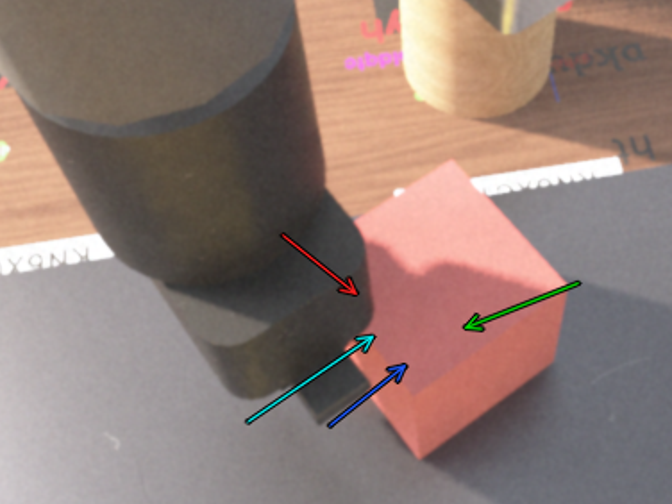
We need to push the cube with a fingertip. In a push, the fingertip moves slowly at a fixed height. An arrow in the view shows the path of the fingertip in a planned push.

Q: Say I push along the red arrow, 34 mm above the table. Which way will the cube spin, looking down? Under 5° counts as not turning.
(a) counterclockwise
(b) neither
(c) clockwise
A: a
